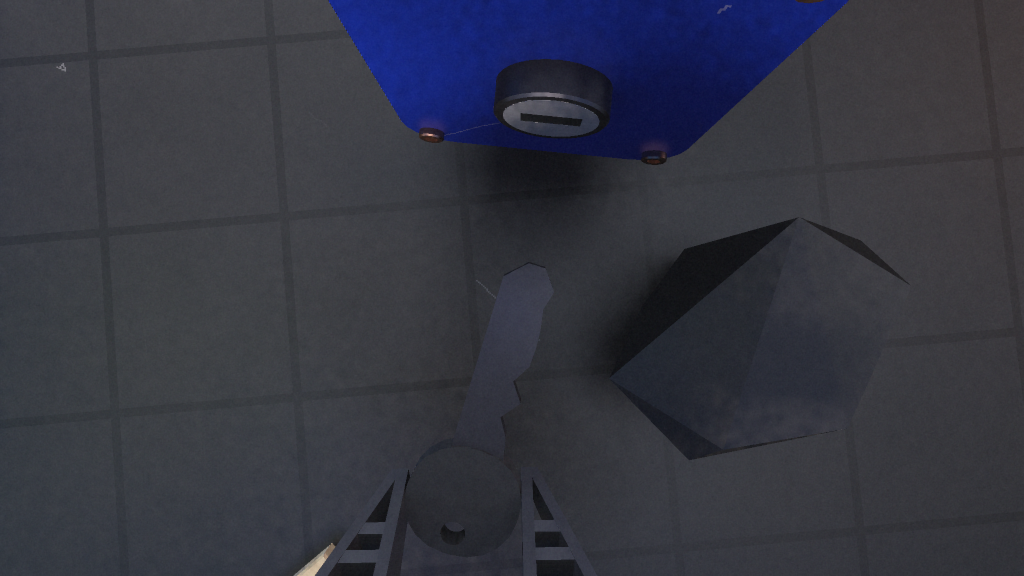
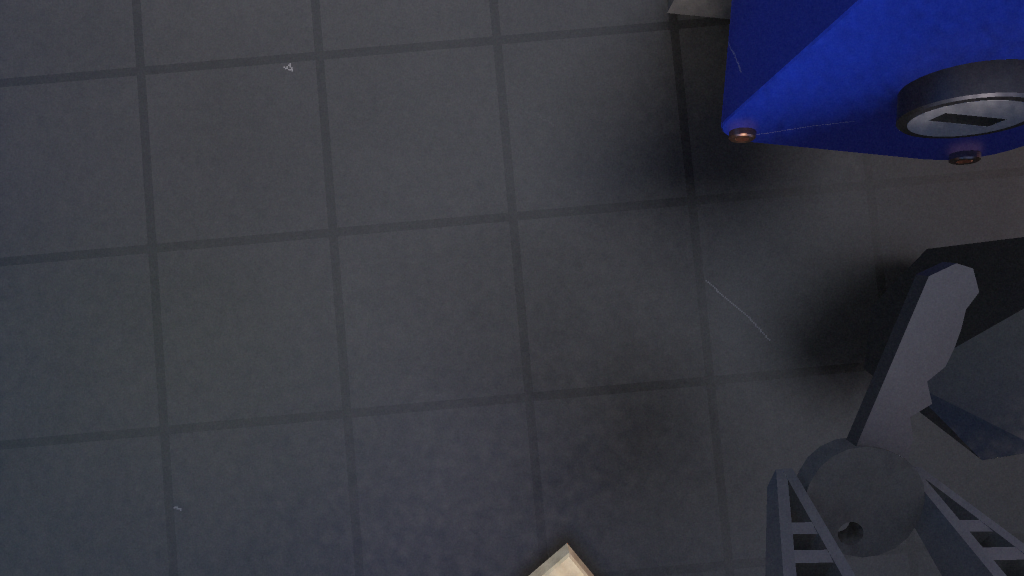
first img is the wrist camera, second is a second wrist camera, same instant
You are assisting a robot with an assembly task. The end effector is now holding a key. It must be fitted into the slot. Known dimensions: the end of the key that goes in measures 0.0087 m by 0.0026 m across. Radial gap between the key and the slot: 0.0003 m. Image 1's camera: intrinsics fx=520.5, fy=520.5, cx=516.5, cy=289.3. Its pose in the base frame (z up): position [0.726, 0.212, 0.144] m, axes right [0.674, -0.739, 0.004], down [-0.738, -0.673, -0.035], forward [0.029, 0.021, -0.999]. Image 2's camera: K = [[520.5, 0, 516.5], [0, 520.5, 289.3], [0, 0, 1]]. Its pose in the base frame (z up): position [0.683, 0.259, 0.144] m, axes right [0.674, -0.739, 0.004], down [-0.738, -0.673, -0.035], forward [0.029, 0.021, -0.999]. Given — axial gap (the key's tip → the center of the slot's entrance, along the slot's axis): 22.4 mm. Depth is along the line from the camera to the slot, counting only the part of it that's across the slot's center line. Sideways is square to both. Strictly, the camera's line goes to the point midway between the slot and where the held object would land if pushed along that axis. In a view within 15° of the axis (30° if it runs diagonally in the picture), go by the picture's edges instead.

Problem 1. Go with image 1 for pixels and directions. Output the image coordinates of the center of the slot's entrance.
(550, 119)
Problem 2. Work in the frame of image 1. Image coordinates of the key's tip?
(537, 265)
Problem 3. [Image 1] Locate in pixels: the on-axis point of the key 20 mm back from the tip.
(498, 386)
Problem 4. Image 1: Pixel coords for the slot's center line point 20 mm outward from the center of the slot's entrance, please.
(538, 249)
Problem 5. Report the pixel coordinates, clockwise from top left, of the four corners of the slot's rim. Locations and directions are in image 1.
(520, 112), (582, 118), (579, 126), (520, 120)
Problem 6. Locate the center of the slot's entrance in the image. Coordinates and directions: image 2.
(967, 119)
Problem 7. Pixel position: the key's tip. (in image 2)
(957, 265)
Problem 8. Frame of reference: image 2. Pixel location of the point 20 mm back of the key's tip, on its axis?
(904, 386)
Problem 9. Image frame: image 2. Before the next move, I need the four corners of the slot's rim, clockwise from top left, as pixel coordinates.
(928, 120), (945, 112), (1007, 118), (987, 126)
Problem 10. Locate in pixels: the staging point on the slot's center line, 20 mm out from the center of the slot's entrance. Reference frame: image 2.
(958, 249)
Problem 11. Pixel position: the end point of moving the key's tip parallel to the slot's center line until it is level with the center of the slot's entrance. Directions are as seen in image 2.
(967, 119)
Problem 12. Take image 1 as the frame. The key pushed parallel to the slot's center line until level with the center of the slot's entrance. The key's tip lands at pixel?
(551, 119)
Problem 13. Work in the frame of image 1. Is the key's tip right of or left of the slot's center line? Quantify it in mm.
0.1 mm right
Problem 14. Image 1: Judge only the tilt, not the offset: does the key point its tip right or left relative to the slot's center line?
right
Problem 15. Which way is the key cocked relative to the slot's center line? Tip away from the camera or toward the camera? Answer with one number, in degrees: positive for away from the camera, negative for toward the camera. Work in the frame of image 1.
-10
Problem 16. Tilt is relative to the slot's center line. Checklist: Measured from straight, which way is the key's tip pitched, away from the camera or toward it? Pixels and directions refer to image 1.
The tip is pitched 10° toward the camera.
